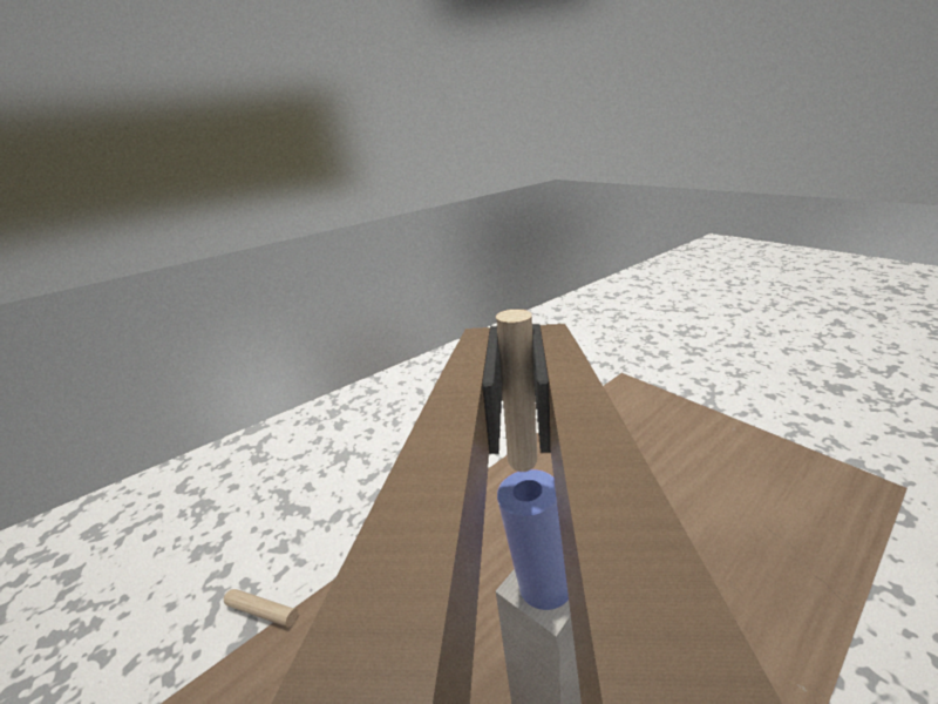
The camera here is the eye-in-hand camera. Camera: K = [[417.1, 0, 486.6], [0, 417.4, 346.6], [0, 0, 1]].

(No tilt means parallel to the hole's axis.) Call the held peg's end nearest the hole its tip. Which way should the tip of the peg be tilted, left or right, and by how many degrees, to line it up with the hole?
Right, 6 degrees
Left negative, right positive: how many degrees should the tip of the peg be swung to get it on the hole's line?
6°
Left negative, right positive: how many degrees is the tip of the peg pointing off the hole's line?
-6°
